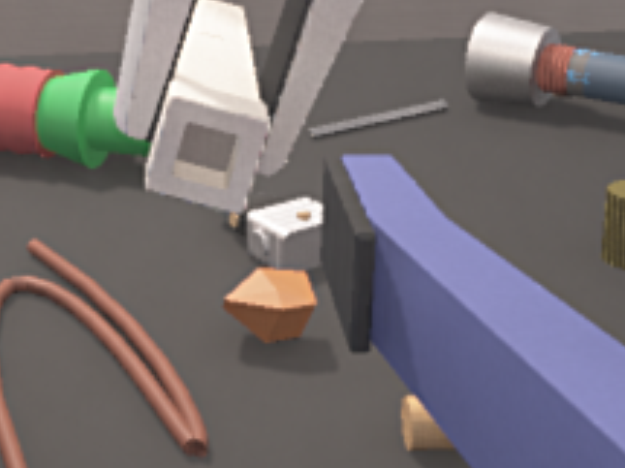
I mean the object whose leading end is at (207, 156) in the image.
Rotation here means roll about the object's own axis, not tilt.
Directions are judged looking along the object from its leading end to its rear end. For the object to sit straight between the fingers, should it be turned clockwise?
yes
